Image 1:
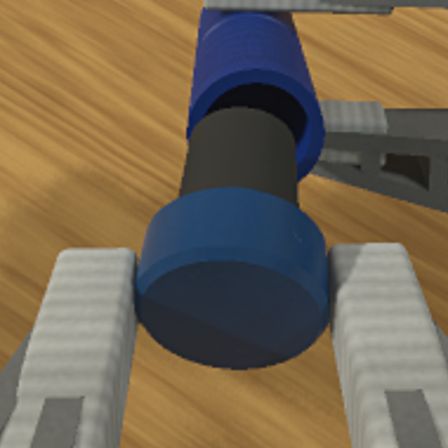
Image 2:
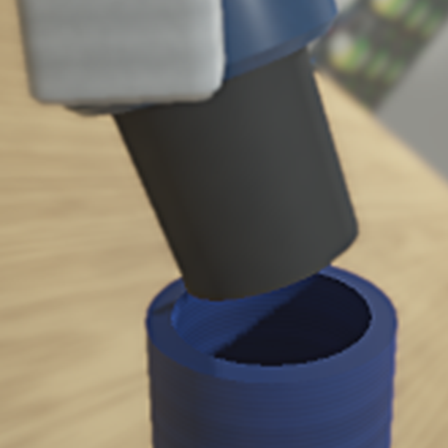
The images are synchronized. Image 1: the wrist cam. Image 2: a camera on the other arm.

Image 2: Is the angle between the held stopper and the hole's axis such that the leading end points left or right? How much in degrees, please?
right, 18.7°
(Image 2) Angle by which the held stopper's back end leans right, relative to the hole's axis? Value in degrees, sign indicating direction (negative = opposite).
-18.7
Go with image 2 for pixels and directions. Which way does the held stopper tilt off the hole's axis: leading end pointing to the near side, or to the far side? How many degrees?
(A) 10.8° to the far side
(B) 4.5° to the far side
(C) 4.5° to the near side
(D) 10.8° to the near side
C
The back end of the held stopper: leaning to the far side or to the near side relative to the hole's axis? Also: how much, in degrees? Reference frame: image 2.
far side, 4.5°
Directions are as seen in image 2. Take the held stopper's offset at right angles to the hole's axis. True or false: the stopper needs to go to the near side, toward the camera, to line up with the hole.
True
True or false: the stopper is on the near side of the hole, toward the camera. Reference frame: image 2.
False
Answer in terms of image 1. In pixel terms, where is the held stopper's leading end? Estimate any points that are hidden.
(242, 147)
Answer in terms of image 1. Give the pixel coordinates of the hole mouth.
(255, 134)
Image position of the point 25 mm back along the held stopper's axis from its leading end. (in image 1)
(230, 314)
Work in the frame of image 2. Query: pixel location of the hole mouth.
(271, 311)
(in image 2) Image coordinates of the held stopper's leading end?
(272, 254)
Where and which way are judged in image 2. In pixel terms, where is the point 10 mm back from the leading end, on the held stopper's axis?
(231, 141)
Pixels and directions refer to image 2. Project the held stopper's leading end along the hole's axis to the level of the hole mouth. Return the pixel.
(272, 298)
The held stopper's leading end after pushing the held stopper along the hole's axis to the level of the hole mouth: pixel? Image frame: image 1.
(241, 133)
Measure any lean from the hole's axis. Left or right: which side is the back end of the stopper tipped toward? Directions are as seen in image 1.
Left
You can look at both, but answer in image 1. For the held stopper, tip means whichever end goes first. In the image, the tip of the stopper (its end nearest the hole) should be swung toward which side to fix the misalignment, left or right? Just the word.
left
